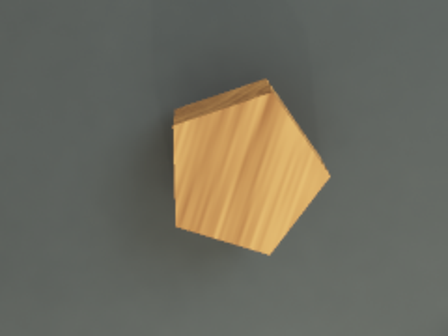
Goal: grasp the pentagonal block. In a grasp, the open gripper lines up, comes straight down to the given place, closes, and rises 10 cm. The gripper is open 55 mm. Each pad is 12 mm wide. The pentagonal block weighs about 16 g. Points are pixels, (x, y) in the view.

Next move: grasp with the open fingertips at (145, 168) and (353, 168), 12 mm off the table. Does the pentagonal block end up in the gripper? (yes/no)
yes
